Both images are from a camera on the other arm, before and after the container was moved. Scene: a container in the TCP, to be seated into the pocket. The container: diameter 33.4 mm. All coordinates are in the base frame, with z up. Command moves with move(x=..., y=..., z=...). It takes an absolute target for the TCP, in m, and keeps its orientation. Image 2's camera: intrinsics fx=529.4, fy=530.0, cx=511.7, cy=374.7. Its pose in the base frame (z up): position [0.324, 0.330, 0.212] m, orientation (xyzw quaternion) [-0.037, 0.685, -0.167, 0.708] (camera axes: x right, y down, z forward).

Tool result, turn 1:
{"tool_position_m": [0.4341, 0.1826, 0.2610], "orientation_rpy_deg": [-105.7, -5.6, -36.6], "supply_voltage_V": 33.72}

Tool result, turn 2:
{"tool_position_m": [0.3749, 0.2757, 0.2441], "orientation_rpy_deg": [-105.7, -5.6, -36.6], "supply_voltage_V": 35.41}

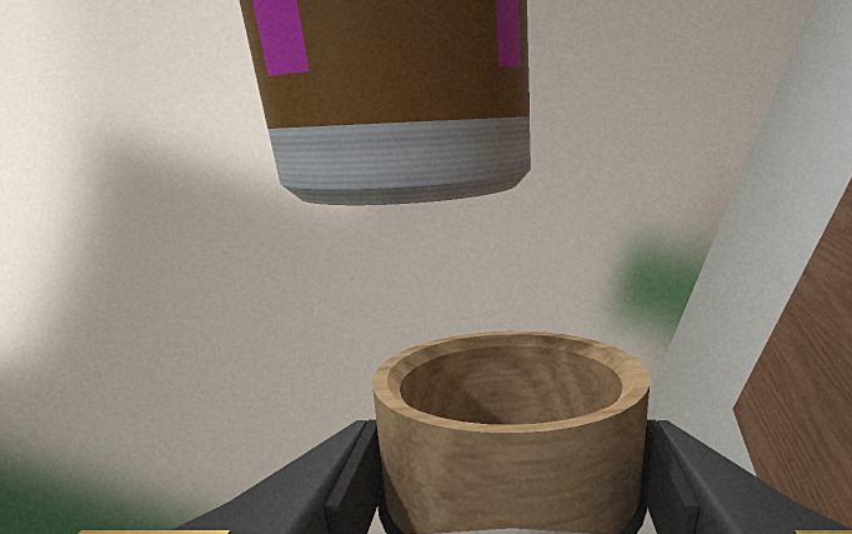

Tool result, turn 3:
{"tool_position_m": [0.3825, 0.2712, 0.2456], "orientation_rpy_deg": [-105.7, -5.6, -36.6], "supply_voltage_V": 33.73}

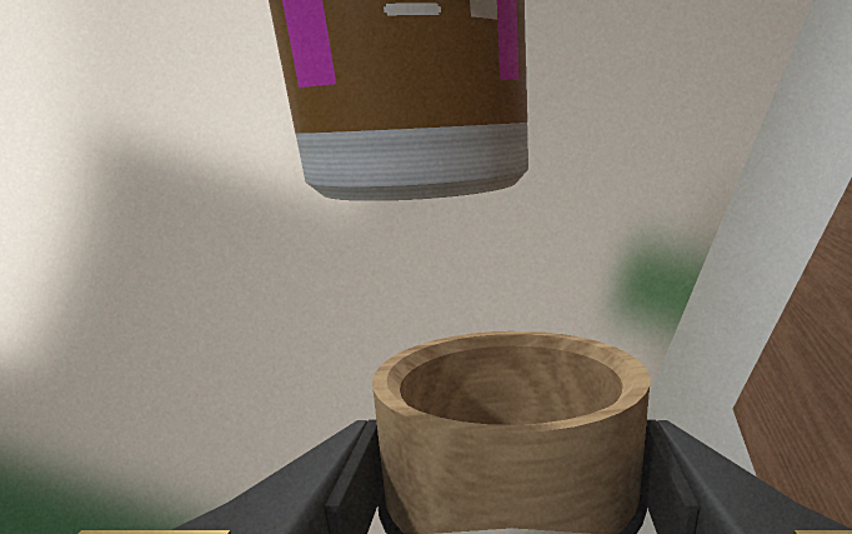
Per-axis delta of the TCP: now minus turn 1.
[-0.0516, 0.0886, -0.0154]

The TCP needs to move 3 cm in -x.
move(x=0.3525, y=0.2712, z=0.2456)
